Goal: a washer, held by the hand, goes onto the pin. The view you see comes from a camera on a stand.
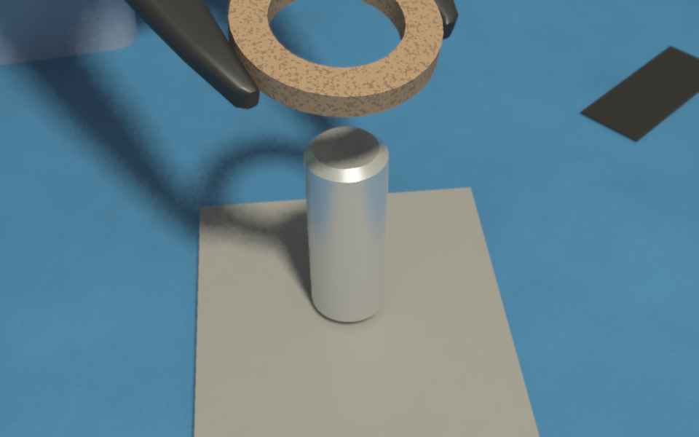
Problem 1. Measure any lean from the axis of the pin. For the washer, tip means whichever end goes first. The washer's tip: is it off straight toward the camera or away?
Away, by 10°.
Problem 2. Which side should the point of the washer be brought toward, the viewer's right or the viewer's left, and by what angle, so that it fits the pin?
The viewer's right, 6°
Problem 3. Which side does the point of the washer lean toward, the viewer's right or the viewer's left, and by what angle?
The viewer's left, 6°
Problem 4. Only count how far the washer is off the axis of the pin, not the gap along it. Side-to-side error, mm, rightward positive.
-1.9 mm
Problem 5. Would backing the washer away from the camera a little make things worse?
Yes
